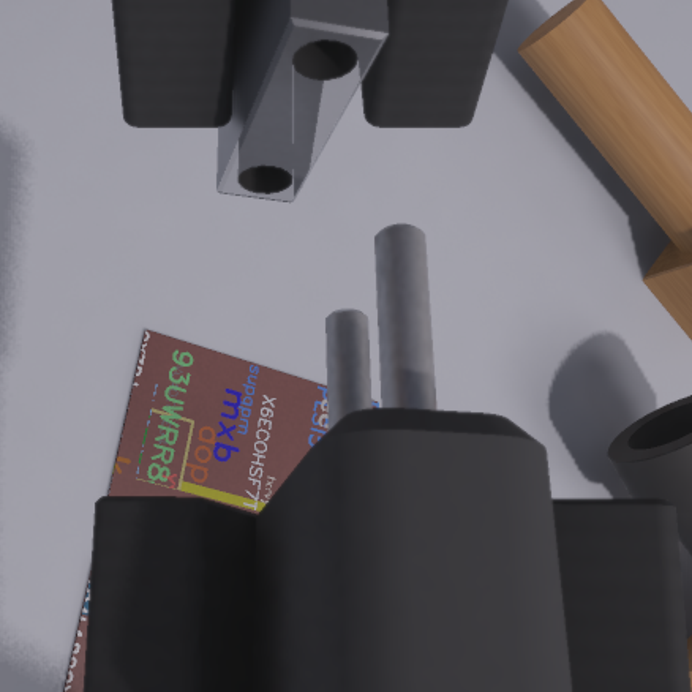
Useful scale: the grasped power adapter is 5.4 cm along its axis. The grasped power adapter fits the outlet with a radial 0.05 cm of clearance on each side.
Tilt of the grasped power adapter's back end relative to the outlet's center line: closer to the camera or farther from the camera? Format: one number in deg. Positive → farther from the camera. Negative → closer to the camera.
+2
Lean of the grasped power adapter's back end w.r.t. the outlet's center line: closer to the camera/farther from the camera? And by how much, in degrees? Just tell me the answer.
Farther, 2°
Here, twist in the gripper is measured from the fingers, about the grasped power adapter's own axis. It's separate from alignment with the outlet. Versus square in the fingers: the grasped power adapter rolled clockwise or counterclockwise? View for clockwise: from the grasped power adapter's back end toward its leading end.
Clockwise
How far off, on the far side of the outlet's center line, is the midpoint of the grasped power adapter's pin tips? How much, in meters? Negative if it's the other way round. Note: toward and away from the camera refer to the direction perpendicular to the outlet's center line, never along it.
+0.0125
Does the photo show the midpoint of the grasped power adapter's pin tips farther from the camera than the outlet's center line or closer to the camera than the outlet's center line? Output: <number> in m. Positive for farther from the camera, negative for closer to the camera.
+0.0125
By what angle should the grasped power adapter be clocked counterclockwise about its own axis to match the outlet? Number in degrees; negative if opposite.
-5
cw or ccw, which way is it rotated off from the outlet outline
ccw
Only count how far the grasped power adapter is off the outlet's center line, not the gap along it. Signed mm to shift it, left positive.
6.8 mm
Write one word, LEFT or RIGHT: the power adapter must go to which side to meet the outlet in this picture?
LEFT
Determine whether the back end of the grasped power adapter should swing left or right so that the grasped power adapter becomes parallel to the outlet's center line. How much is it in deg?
0°
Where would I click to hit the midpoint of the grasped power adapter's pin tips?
(370, 277)
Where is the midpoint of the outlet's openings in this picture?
(292, 125)
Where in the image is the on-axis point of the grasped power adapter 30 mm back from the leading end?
(384, 605)
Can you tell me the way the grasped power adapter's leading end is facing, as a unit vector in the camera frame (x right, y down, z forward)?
[0.02, -0.92, 0.40]
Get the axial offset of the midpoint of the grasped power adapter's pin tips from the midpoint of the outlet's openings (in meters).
0.0090 m
